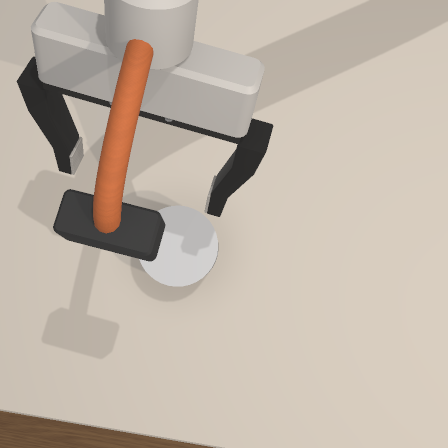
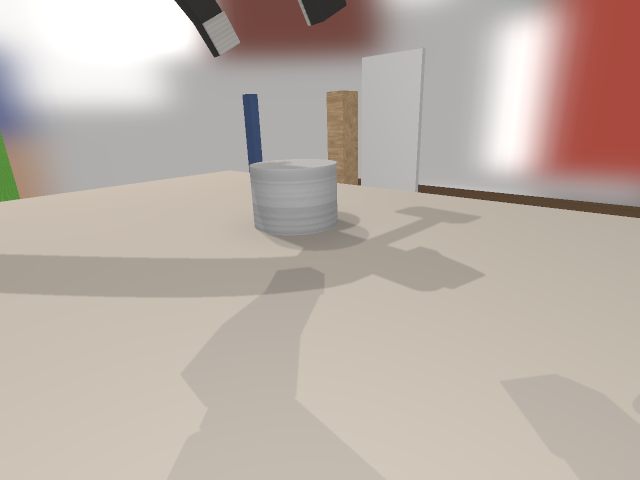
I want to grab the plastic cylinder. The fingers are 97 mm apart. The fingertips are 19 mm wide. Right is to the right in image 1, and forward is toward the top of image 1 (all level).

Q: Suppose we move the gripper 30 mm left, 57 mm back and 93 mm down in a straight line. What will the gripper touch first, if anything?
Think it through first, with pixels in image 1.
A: Path of the gripper's tip: (143, 184) to (121, 263)
Height above the table: 132 mm to 39 mm
After 95 mm, a finger hits the plastic cylinder at (194, 262).
Answer: The plastic cylinder
